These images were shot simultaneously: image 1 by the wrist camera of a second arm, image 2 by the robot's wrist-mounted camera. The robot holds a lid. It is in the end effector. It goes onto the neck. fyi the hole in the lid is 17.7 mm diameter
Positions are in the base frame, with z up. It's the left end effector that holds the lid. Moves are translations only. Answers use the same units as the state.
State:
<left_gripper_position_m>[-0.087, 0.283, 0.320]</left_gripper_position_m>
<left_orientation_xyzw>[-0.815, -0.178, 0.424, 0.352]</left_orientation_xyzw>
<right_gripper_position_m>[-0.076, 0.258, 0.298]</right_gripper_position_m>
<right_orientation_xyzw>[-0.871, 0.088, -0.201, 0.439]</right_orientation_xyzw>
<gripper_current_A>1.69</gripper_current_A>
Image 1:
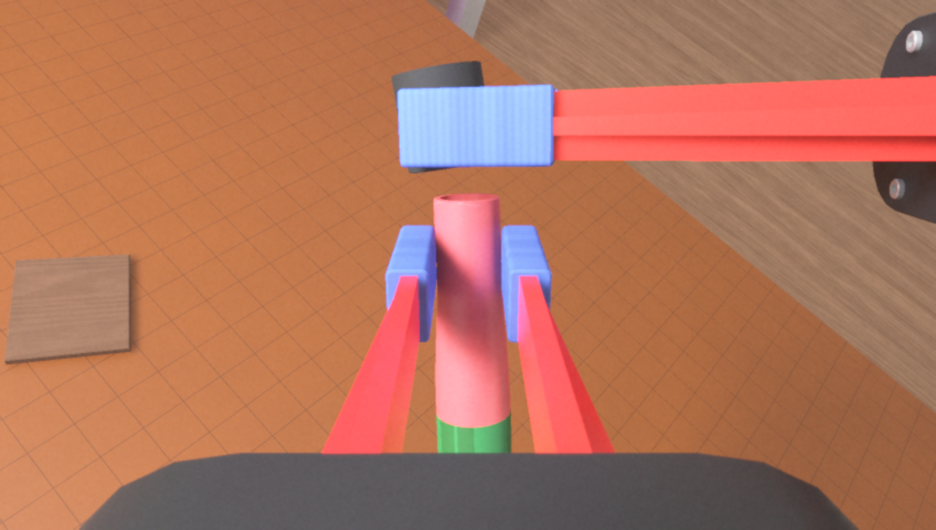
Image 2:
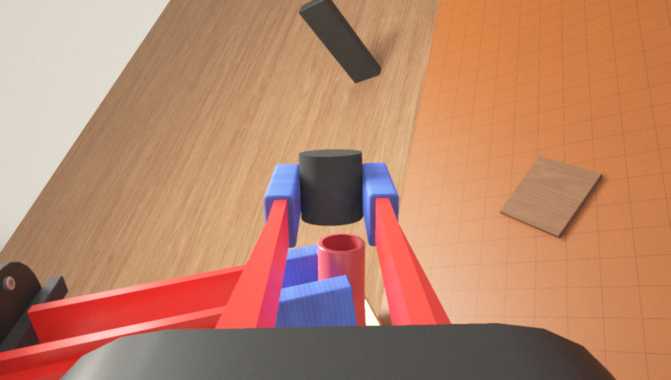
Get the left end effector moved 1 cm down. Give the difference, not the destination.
[0.000, 0.000, -0.010]

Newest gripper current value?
1.69 A
